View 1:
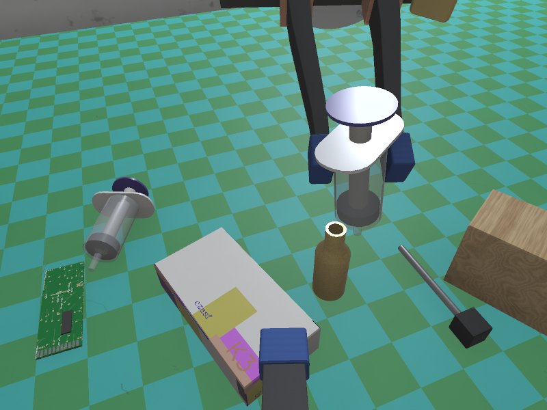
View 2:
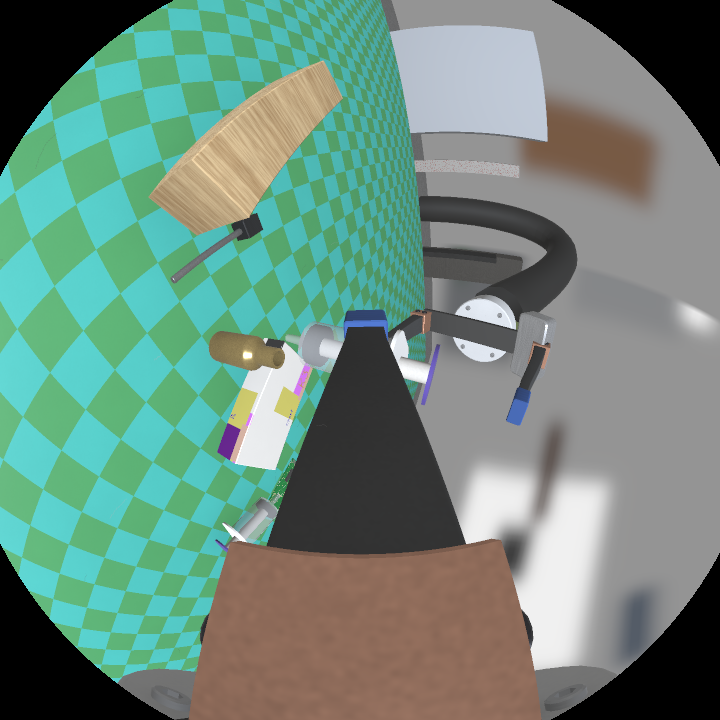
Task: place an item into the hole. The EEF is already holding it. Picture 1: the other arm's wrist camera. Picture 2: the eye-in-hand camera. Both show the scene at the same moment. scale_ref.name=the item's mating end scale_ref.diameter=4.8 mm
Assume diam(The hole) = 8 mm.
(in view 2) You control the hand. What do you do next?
Tilt the item's back end 4.7° toward the top of the picture and 4.4° to the near side, pivoting on its tip. Move the item 11.5 mm toward the bottom of the picture. Then slide it straight in.
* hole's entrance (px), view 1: [335, 228]
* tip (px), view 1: [357, 233]
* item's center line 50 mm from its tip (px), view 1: [359, 153]
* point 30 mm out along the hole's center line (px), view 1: [341, 184]
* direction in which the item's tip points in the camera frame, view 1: [0.13, 0.71, 0.69]
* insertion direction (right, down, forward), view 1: [0.02, 0.73, 0.68]
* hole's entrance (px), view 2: [278, 358]
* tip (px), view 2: [287, 337]
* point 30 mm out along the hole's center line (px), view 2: [327, 368]
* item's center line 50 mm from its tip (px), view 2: [380, 361]
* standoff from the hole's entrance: 3.2 mm
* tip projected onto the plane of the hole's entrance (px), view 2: [282, 336]
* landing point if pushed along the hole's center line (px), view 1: [356, 237]

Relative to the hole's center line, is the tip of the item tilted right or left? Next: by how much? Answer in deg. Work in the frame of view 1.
right, 5.7°

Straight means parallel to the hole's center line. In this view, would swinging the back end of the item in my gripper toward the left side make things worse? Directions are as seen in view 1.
Yes

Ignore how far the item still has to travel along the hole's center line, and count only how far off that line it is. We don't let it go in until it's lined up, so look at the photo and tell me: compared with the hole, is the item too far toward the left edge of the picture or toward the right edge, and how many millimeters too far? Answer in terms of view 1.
Toward the right edge, 10.9 mm

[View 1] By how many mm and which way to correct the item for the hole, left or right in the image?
10.9 mm left
